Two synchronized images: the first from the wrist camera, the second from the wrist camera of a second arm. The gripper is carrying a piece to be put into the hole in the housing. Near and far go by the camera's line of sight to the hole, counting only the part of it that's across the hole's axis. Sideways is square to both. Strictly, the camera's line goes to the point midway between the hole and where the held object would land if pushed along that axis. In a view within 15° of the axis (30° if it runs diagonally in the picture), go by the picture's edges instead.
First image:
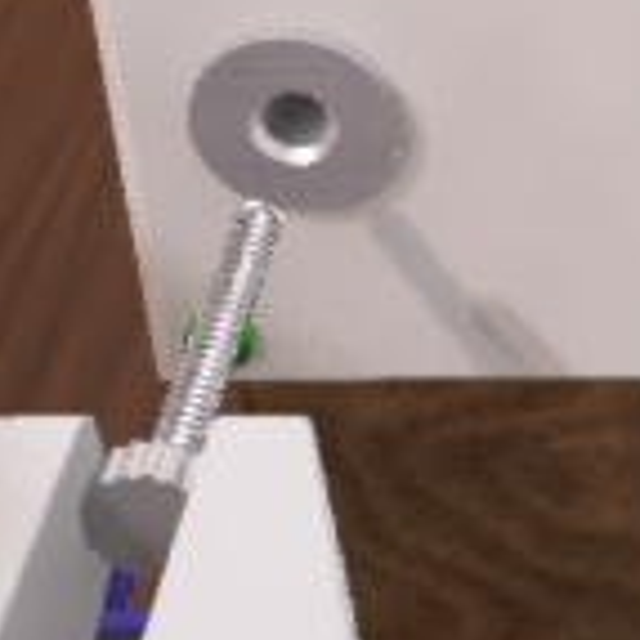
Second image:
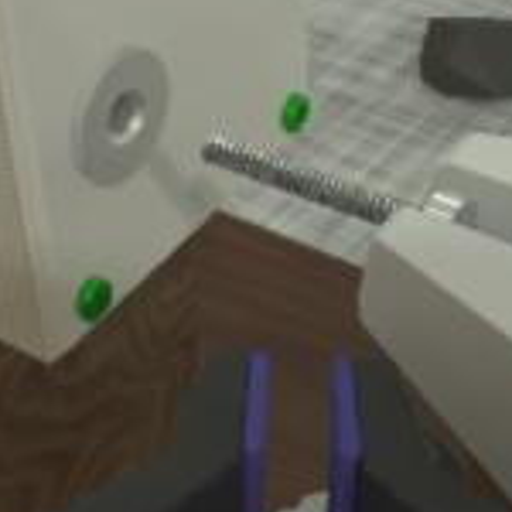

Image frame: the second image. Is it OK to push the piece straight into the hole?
Yes. It's lined up and straight, so guide it straight in.
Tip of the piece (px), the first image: [260, 219]
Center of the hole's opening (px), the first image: [292, 127]
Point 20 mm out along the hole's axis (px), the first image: [222, 329]
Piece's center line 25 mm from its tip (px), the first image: [151, 514]
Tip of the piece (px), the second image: [208, 146]
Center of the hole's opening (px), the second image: [126, 116]
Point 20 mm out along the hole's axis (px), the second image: [302, 180]
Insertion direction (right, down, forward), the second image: [-0.81, -0.27, 0.52]
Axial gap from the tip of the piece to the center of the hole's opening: 10 mm
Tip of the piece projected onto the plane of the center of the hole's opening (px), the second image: [126, 117]
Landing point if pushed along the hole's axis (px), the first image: [292, 127]
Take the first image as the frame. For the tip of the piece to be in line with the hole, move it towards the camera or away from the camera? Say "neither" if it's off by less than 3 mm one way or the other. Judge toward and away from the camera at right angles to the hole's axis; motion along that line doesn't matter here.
neither
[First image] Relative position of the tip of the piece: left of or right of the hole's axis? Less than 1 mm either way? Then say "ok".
ok
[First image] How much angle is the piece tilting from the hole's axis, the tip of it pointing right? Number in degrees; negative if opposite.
+0.6
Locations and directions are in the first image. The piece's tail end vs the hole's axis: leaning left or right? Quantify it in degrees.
Left, 0.6°
